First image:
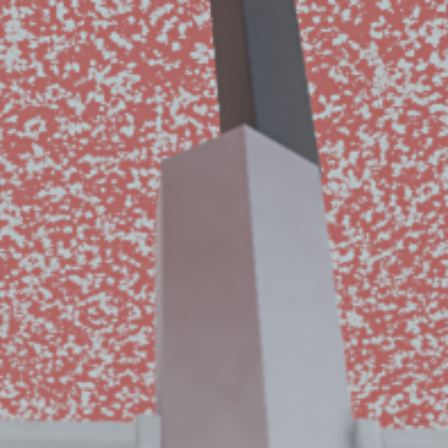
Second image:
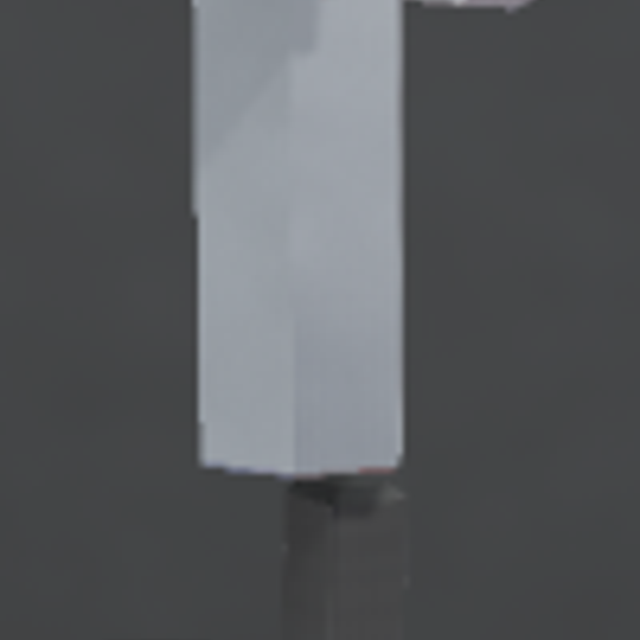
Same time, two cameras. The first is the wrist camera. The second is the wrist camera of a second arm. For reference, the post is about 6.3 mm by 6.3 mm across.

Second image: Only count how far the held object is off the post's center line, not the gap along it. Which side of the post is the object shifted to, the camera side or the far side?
The camera side, 2 mm.
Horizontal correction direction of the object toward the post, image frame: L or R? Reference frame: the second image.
R
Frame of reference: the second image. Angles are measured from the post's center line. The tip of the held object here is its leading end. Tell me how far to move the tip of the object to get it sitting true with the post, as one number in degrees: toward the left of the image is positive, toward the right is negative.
1.7°
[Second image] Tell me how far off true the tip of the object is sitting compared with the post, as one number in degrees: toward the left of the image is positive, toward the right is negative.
-1.7°
